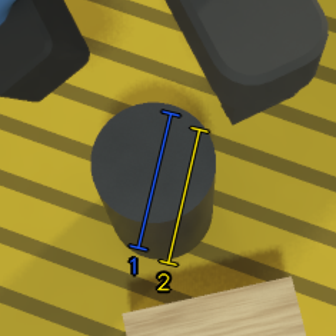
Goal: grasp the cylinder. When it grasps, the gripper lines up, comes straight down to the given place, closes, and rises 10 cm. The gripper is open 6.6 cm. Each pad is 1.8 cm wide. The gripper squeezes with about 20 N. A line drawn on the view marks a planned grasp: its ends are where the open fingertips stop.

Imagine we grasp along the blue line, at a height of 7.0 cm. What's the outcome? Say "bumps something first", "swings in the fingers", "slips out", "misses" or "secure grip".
secure grip
